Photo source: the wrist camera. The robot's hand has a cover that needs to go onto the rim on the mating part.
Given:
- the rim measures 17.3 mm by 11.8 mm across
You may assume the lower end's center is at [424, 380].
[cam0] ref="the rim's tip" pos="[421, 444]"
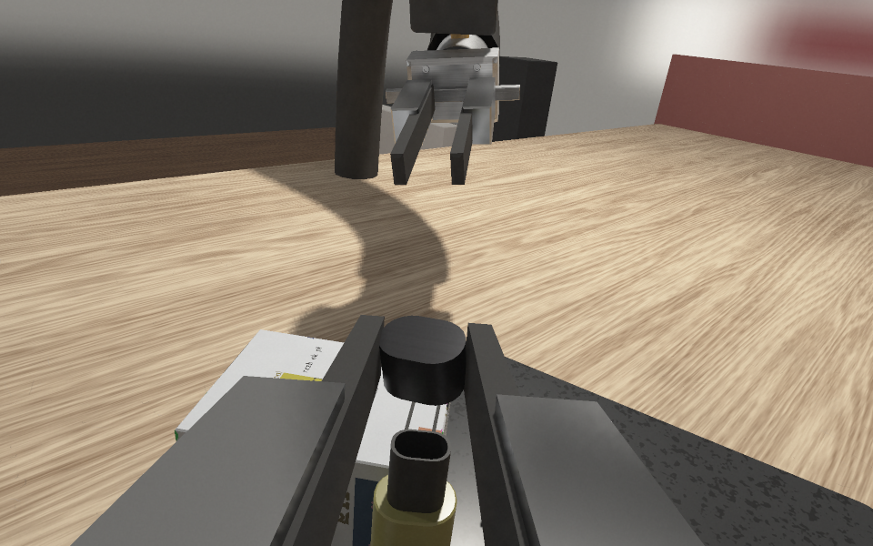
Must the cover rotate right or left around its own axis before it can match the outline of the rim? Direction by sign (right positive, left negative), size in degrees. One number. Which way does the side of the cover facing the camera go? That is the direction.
15
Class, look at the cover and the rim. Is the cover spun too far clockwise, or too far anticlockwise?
clockwise
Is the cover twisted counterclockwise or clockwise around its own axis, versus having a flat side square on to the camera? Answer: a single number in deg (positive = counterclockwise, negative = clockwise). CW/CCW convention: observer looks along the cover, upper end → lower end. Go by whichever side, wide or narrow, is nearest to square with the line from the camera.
-21
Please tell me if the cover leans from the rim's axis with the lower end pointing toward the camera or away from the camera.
away
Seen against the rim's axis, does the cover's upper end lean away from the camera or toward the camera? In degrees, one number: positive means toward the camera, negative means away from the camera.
9
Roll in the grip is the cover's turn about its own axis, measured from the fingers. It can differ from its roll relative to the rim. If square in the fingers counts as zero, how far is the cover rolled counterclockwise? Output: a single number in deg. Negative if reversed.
-16
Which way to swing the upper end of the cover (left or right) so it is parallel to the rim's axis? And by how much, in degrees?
right, 7 degrees
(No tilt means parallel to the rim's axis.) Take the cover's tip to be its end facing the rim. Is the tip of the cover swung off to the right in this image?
Yes.
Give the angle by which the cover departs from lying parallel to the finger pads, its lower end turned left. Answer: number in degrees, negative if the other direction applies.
-6
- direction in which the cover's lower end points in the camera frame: [0.03, 0.83, 0.56]
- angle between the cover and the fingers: 65 degrees
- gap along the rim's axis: 21.3 mm
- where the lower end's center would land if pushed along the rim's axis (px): [418, 440]
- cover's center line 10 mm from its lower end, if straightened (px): [427, 349]
